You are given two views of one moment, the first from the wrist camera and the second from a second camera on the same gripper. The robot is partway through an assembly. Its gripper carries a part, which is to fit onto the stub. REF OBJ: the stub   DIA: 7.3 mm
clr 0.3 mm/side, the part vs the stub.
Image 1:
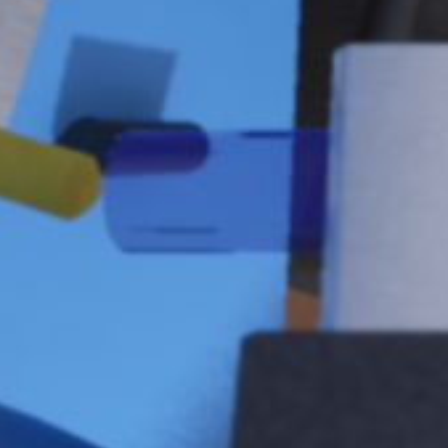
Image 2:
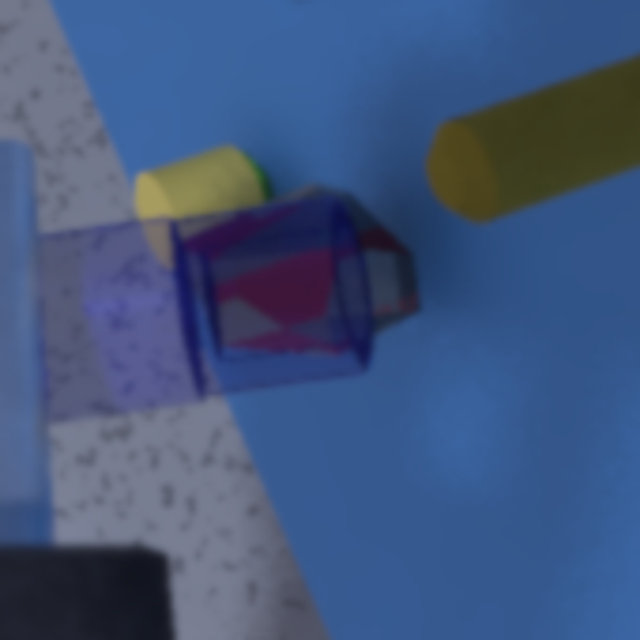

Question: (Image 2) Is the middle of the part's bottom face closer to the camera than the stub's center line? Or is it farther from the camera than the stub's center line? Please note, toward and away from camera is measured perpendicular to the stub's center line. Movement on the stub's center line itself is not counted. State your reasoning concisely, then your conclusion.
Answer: Image 2: leading end at (351, 284), stub at (443, 179)
Image 1: leading end at (126, 191), stub at (91, 192)
Let g be the gap along the axis, d the offset away from image 2's camera, and s the offset downward in image 2
s ≈ 4.4 mm
In image 2 it looks 7.9 mm out along the axis: 0.88 g + 0.47 d - 0.01 s = 7.9
In image 1 it looks -1.2 mm across the axis (down is positive): -0.84 d + 0.54 s = -1.2
Solving: g = 6.8 mm, d = 4.3 mm
So: farther

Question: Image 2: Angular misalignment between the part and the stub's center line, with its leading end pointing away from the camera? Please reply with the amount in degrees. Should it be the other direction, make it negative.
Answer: -13

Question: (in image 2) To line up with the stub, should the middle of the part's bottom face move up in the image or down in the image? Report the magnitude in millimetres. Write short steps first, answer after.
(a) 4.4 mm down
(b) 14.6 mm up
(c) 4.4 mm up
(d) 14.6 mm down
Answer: Leading end at (351, 284), stub at (443, 179)
Gap along the axis ≈ 6.8 mm
Pushed straight on, it lands at (439, 252)
Its miss has a component of 66.9 px down in the image
Scale that way ≈ 15.07 px/mm
Offset = 66.9 / 15.07 = 4.4 mm
So: c
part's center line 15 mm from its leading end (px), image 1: (271, 191)
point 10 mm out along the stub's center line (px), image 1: (173, 219)
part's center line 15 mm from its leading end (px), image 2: (129, 316)
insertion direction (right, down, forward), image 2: [0.93, -0.31, 0.20]
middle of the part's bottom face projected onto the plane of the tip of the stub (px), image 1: (67, 172)
